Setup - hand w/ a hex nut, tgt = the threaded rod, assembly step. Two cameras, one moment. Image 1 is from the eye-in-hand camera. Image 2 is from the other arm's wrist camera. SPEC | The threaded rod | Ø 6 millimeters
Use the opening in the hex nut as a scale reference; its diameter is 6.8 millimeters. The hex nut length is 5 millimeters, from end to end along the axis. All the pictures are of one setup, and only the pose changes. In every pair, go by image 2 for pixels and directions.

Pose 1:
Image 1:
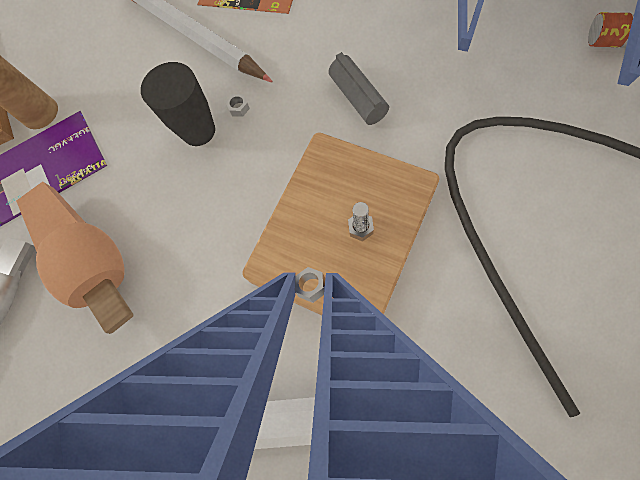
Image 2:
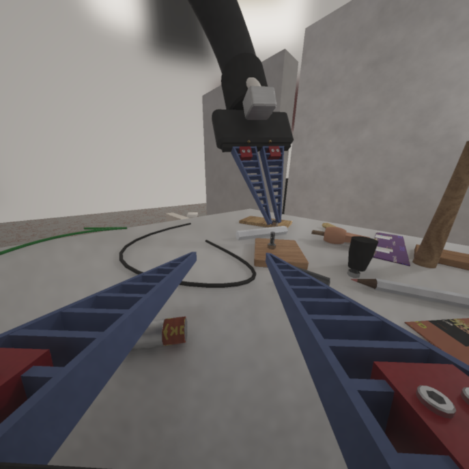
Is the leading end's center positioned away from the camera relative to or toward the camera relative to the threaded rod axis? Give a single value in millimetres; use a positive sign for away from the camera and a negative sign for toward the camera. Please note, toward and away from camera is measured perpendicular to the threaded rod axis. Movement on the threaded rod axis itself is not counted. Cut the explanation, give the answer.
33.6
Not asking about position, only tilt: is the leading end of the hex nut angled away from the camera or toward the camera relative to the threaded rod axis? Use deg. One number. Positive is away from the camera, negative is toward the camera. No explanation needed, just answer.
5.4
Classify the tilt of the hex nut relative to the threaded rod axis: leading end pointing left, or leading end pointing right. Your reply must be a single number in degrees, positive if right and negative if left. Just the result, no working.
-12.3

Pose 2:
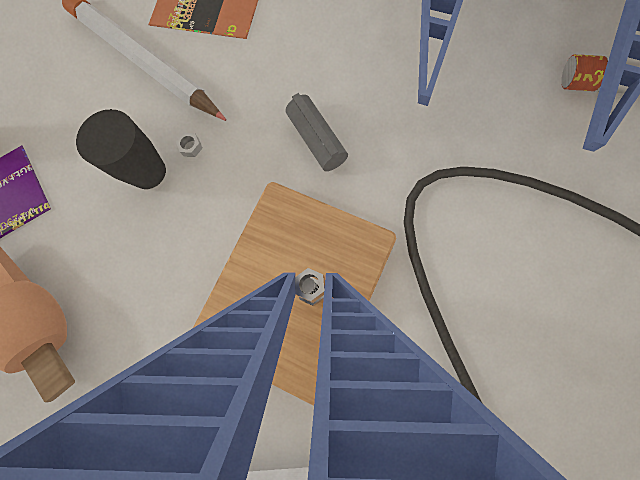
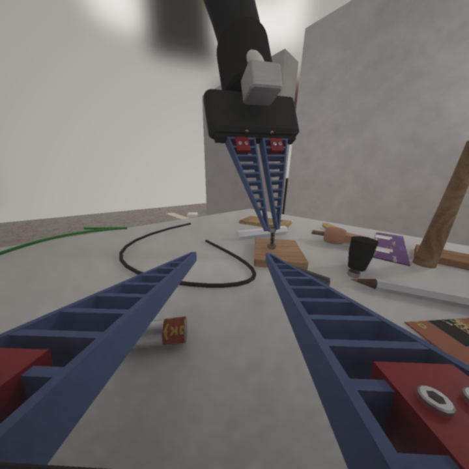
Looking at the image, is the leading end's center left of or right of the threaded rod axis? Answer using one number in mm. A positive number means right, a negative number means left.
-2.0
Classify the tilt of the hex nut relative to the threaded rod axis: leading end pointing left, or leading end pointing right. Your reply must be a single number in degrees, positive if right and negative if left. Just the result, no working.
-4.0
